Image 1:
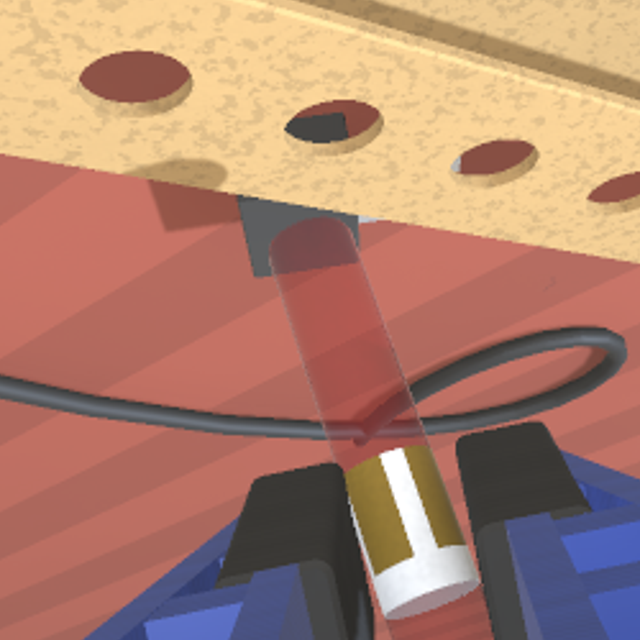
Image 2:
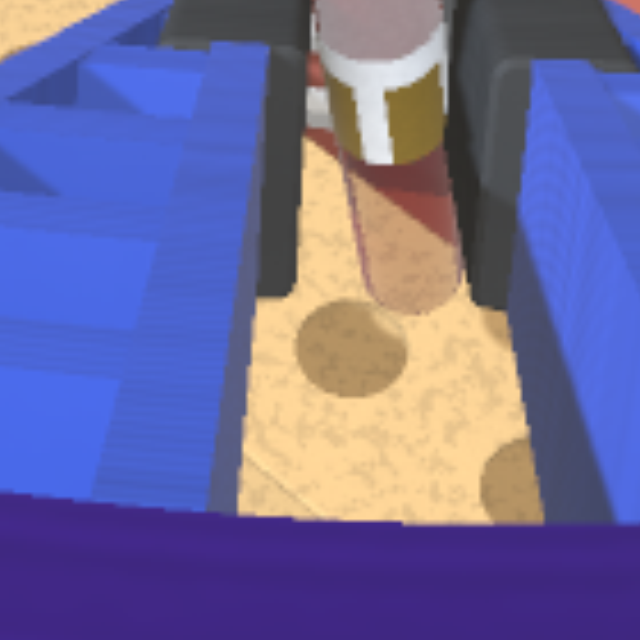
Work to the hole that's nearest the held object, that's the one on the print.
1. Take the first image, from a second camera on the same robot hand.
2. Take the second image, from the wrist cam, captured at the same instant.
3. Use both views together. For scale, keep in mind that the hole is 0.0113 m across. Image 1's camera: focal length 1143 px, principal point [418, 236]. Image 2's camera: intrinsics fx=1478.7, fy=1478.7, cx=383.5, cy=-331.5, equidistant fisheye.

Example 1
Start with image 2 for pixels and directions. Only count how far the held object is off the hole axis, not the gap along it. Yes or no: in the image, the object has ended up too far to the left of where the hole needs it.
No

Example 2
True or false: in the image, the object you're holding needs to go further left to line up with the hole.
True

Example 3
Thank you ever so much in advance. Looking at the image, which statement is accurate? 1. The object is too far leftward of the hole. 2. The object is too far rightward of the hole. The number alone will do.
2

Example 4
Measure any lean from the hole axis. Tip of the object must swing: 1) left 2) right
1

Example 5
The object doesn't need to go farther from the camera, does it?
No, it doesn't.
